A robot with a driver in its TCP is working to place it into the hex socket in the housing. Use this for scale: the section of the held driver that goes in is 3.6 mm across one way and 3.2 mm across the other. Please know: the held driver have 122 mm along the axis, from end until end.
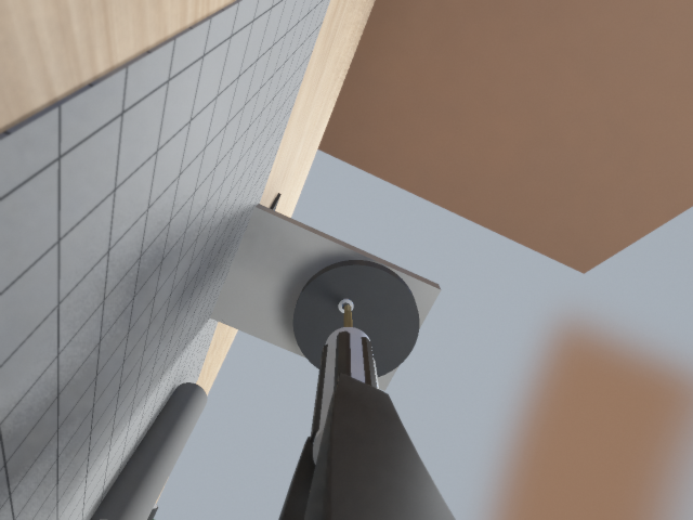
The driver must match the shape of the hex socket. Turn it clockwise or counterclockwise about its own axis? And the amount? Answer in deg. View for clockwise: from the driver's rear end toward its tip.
Can't tell exactly from this view: probably between 11° clockwise and 25° counterclockwise. A closer look or another angle would help.

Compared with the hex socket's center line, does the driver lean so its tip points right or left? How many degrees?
left, 1°

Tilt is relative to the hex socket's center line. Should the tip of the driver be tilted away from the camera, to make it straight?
No

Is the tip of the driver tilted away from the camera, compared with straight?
Yes

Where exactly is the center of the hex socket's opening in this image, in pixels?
x=345, y=306

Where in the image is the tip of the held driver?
x=347, y=308

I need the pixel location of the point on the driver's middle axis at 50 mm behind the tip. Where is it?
x=348, y=346

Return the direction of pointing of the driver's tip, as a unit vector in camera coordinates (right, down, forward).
[0.00, -0.19, 0.98]

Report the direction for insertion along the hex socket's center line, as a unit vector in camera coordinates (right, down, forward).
[0.02, -0.30, 0.95]

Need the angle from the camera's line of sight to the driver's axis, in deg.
17°

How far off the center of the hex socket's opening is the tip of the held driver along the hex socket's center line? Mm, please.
2.1 mm

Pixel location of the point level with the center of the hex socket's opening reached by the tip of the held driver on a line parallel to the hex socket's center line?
x=348, y=306

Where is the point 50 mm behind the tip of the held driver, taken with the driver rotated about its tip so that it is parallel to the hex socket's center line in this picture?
x=345, y=360
